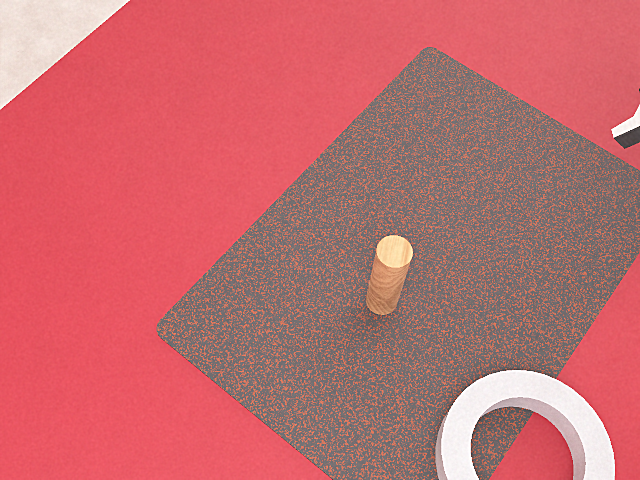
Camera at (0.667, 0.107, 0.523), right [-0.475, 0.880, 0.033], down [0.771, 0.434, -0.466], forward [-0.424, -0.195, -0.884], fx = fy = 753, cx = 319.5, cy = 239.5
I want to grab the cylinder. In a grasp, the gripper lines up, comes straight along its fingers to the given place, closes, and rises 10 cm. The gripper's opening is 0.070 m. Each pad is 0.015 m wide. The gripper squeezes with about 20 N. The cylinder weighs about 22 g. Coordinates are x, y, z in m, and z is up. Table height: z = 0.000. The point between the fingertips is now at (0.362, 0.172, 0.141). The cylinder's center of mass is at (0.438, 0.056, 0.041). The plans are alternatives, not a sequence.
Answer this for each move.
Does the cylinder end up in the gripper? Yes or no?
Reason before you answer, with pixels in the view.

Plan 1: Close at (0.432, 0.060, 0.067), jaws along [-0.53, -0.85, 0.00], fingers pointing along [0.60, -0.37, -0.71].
Open fingertips: (374, 218) and (429, 298)
Their height above the table: 0.067 m
Way in: clear.
The fingers overlap it by 0.014 m from their tips.
Width at the pads: 0.023 m
Once gripped, the pads press on it about 10° from head-on.
Weight: about 22 g
Center of mass: (387, 277)
The pads can hold that.
Answer: Yes

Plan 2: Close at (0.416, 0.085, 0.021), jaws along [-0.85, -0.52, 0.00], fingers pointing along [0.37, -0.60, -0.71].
Open fingertips: (427, 240) and (439, 327)
Their height above the table: 0.021 m
Way in: clear.
Between the pads: nothing. They close 0.027 m short of it.
Answer: No

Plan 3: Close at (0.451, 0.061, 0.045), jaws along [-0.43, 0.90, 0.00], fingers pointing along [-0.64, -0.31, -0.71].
Open fingertips: (335, 289) and (436, 295)
Their height above the table: 0.045 m
Way in: clear.
The fingers overlap it by 0.005 m from their tips.
They only catch its edge, so the first finger pushes it aside.
Answer: No

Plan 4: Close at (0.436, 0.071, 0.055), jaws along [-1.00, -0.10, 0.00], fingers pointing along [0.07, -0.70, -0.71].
Open fingertips: (393, 319) and (427, 235)
Their height above the table: 0.055 m
Way in: clear.
The fingers overlap it by 0.003 m from their tips.
They meet a corner or a slope.
That's too steep for friction to hold.
Answer: No

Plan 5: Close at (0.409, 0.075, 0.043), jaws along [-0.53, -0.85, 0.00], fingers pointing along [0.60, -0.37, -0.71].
Open fingertips: (402, 218) and (456, 294)
Their height above the table: 0.043 m
Way in: clear.
Between the pads: nothing. They close 0.024 m to the side of it.
Answer: No

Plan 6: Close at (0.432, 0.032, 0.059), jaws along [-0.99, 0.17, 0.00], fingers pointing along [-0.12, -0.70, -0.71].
Open fingertips: (332, 279) and (392, 210)
Their height above the table: 0.059 m
Way in: clear.
The fingers overlap it by 0.039 m from their tips.
Width at the pads: 0.022 m
Once gripped, the pads press on it about 10° from head-on.
Weight: about 22 g
Center of mass: (387, 277)
The pads can hold that.
Answer: Yes

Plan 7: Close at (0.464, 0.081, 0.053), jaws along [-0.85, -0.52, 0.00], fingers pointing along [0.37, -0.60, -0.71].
Open fingertips: (400, 270) and (411, 367)
Their height above the table: 0.053 m
Way in: a finger hits the cylinder at (409, 258).
Answer: No

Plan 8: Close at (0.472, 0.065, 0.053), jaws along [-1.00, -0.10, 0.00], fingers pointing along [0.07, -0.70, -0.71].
Open fingertips: (360, 361) and (397, 272)
Their height above the table: 0.053 m
Way in: a finger hits the cylinder at (409, 263).
Answer: No
